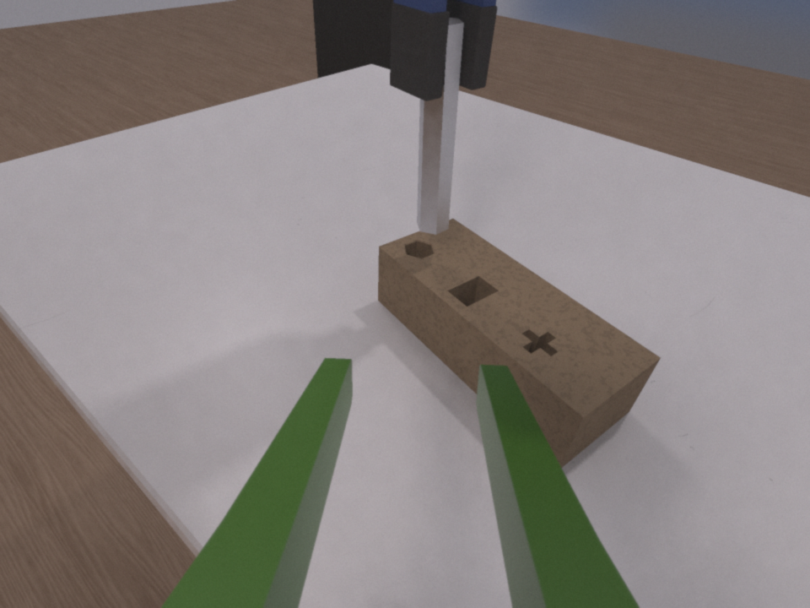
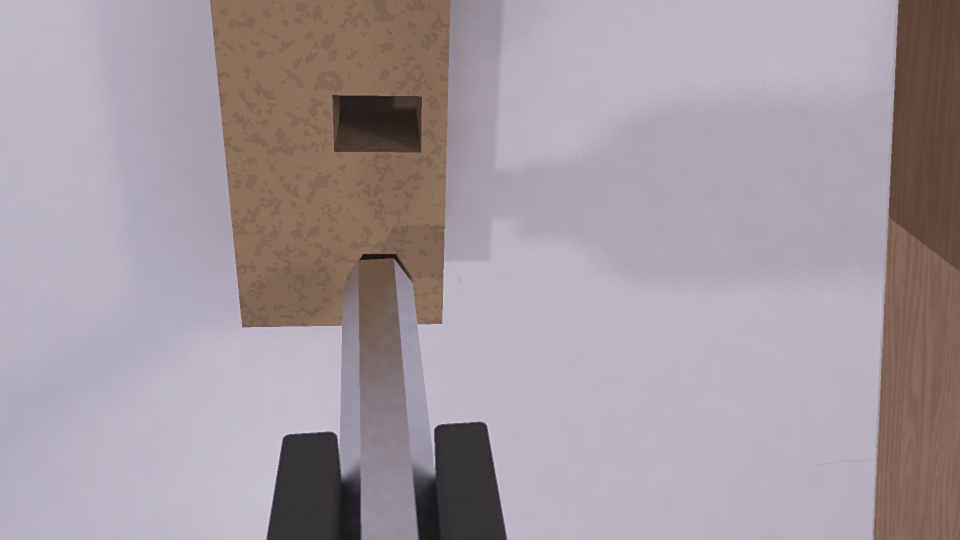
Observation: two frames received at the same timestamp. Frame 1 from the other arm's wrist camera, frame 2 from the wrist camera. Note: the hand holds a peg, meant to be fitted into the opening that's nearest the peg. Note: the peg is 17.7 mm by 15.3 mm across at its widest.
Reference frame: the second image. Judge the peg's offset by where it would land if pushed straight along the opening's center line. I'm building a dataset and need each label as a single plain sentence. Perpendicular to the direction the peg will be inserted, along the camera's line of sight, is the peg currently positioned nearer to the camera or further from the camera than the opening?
It is positioned nearer to the camera.
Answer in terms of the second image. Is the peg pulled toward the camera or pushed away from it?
pulled
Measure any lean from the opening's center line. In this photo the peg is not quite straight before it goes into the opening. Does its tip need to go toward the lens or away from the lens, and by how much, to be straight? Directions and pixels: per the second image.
Away from the lens, 1.9°
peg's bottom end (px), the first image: [432, 225]
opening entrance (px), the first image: [419, 248]
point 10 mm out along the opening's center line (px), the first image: [420, 234]
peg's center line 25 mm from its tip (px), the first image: [434, 182]
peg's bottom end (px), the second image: [377, 285]
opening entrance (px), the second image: [379, 279]
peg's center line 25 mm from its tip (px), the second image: [380, 340]
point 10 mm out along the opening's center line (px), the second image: [379, 297]
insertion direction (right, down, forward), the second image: [-0.10, -0.46, 0.88]
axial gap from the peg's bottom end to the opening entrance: 20.0 mm
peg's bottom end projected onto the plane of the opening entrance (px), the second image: [378, 251]
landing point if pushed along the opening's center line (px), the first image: [429, 256]
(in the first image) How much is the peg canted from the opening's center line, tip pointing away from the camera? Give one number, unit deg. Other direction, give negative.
-0.4
